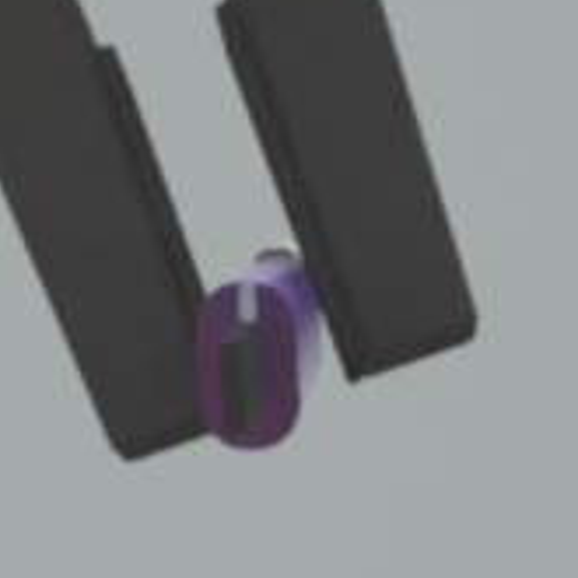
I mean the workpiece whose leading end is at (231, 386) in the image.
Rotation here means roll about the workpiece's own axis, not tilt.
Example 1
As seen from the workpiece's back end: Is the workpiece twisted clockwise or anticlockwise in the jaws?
anticlockwise
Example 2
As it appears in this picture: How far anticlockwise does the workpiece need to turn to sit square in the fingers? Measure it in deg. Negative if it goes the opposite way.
16
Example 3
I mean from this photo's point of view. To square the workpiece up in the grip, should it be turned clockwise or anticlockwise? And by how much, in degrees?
anticlockwise, 16 deg
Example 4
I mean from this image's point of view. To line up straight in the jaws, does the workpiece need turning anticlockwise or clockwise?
anticlockwise
